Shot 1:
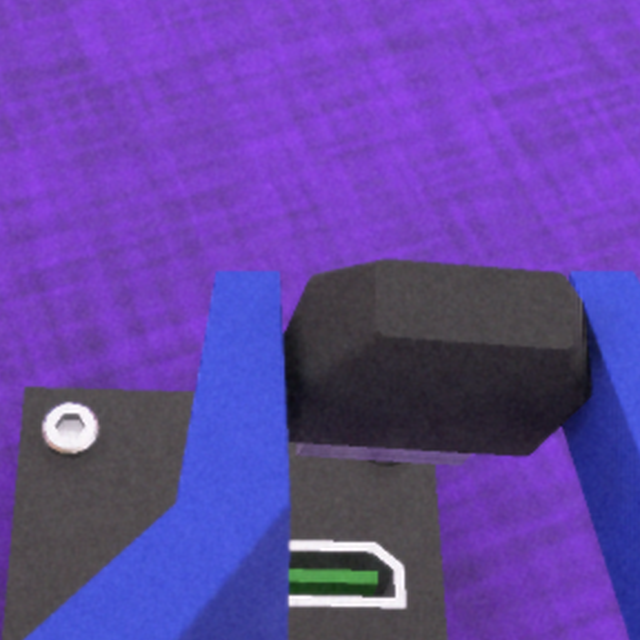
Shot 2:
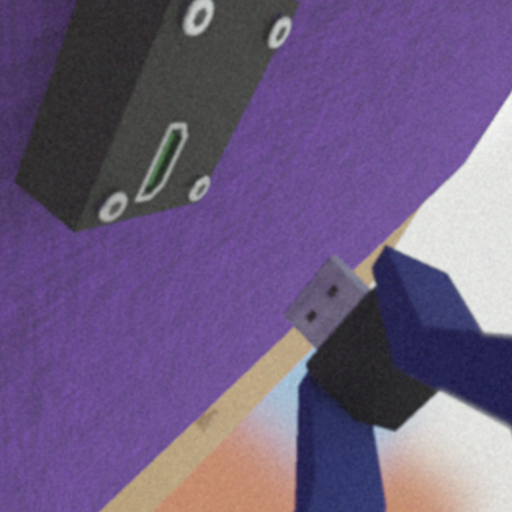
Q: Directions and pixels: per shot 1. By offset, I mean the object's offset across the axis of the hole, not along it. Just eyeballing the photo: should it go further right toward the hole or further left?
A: It should go further left.
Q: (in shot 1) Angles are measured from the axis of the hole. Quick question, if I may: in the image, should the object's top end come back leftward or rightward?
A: It should come back 7° leftward.
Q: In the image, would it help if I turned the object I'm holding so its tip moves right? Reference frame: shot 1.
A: Yes
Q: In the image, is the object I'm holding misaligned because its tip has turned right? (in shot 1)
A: No
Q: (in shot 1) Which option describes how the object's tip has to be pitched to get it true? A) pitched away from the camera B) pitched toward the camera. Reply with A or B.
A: B
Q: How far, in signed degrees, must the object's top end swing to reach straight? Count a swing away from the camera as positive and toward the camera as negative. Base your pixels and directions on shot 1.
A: +4°
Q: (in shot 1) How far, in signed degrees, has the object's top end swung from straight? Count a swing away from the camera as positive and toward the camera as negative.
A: -4°
